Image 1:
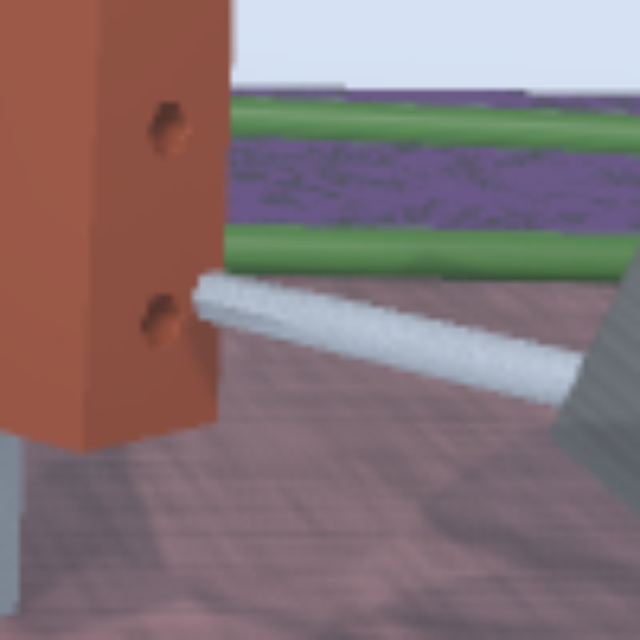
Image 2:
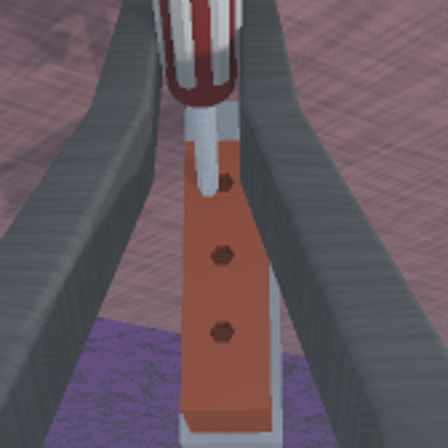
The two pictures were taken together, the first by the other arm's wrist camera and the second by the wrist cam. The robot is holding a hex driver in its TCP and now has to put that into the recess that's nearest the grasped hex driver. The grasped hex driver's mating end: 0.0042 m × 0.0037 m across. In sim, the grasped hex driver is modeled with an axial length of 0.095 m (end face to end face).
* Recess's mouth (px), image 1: (161, 322)
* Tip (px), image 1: (207, 294)
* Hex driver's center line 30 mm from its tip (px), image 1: (500, 363)
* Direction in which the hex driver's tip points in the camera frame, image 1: [-0.67, -0.07, 0.74]
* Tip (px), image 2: (208, 187)
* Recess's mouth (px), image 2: (221, 182)
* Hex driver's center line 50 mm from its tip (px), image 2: (200, 62)
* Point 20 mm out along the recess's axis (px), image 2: (216, 139)
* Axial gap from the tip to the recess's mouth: 3 mm
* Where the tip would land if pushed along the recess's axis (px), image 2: (209, 193)
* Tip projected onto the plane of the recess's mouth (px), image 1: (182, 289)
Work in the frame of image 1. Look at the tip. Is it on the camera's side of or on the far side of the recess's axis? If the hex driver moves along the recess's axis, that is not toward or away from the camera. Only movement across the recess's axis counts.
Far side
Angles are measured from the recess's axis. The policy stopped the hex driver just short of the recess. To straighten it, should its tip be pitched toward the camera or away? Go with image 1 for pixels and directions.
Its tip should be pitched toward the camera.
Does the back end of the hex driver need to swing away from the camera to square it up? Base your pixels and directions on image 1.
Yes
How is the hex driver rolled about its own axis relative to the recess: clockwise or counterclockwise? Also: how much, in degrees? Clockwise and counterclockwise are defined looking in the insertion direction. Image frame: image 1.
Unclear from this view: probably between 21° clockwise and 10° counterclockwise. A closer look or another angle would help.
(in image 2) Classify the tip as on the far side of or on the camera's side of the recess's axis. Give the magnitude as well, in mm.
Camera's side, 2 mm
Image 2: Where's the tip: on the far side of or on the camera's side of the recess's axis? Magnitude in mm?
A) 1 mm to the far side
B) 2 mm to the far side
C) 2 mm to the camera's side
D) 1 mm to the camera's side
C
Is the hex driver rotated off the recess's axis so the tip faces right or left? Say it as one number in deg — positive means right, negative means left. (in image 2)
-2
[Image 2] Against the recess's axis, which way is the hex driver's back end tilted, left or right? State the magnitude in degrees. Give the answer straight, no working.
Right, 2°
